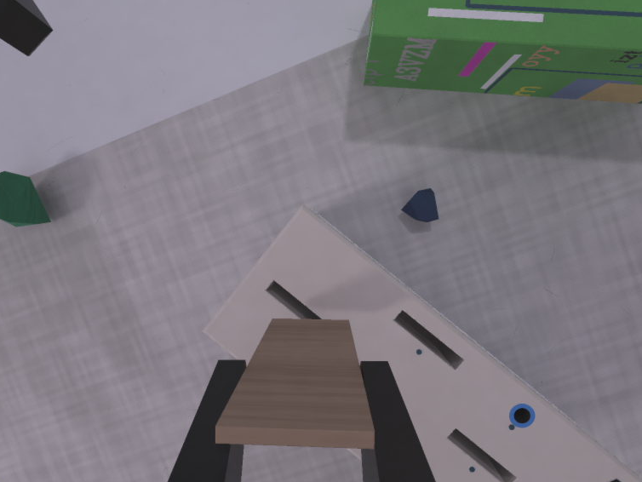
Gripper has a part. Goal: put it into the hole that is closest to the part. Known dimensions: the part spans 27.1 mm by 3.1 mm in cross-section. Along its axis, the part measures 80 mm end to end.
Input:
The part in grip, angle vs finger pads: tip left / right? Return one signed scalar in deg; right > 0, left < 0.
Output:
3

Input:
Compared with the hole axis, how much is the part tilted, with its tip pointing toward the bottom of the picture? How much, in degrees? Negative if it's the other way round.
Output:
-1

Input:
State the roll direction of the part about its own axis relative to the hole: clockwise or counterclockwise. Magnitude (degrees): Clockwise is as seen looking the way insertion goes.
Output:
38 degrees counterclockwise

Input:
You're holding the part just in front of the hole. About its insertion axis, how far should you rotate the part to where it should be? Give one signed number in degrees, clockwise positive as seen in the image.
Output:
+38°

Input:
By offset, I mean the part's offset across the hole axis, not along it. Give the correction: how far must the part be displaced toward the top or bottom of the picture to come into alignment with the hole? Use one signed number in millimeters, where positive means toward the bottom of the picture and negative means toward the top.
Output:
-3 mm

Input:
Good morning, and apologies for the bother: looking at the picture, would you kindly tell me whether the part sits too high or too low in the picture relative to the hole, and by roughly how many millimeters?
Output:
Too low, by 3 mm

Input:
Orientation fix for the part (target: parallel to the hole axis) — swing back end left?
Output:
Yes

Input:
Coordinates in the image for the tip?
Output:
[310, 323]

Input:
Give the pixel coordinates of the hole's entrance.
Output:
[299, 309]

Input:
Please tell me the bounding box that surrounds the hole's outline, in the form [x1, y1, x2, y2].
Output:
[265, 280, 334, 339]

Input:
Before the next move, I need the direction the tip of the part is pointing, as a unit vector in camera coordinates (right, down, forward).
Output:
[0.05, -0.11, 0.99]

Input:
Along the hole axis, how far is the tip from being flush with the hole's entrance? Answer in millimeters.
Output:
Can't tell exactly when looking along the axis: roughly 0 to 17 mm. A look from the side would help.

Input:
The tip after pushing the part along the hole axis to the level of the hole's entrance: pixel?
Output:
[311, 318]

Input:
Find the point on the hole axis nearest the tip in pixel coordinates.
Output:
[298, 313]

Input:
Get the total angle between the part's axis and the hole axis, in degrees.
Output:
2

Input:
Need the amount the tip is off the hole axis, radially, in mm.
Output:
6
